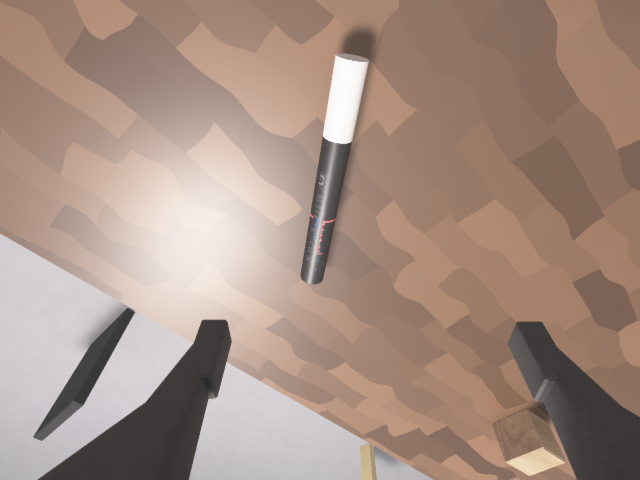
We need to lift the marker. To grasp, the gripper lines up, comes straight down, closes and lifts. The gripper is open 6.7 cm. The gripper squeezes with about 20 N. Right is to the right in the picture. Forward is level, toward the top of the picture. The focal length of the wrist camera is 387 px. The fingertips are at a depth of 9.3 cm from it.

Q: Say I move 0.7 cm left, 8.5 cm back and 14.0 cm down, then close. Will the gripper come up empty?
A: No

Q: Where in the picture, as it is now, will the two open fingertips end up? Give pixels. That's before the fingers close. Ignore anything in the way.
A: [280, 253] and [381, 254]

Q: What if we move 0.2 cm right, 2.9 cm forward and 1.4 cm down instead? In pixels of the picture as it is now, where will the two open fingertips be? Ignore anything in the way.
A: [235, 196] and [534, 196]
